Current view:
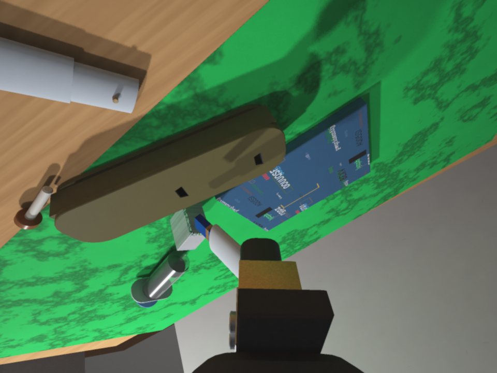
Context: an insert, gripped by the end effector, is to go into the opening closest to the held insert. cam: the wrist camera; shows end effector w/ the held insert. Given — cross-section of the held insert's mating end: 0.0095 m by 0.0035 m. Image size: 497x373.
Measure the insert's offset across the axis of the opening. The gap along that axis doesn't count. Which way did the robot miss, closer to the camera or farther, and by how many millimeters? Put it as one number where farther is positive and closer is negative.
+5 mm

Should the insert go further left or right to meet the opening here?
left

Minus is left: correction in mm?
-4 mm

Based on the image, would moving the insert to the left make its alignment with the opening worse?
No

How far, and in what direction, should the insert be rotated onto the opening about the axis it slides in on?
25 degrees counterclockwise

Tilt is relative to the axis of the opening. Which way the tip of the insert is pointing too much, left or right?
It points too much to the left.

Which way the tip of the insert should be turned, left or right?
It should be turned to the right.

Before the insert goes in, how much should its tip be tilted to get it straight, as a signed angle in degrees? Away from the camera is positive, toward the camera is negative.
-19°
